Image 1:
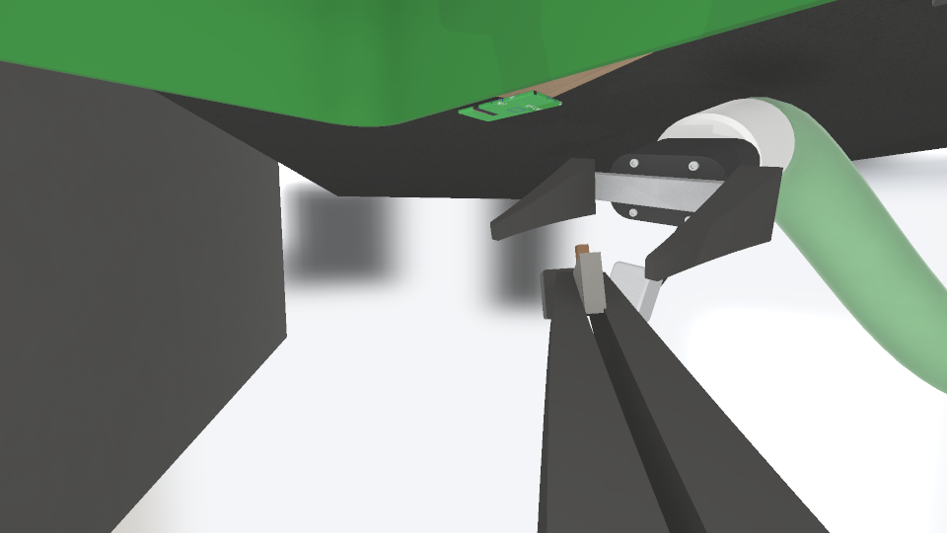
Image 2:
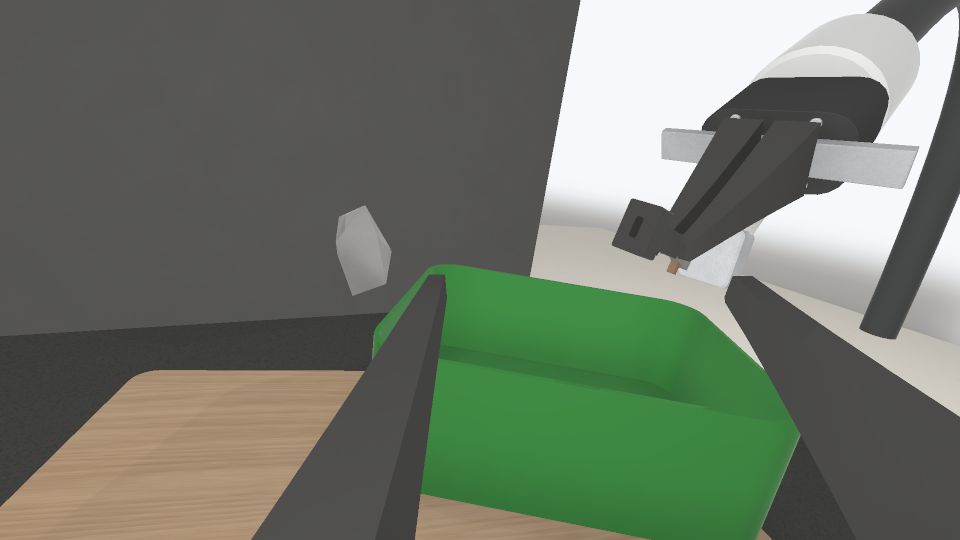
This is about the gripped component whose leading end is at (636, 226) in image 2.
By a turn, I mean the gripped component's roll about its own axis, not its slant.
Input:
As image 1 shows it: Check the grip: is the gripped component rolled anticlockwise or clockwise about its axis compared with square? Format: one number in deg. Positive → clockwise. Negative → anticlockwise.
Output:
-4
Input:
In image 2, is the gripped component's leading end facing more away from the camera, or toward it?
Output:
toward
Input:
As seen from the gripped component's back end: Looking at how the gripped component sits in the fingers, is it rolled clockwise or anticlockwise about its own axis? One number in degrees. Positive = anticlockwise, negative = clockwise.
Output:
4
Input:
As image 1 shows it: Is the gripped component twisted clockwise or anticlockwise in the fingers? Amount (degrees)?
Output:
anticlockwise, 4°
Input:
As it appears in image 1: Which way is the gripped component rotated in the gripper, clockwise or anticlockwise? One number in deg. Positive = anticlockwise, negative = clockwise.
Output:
4
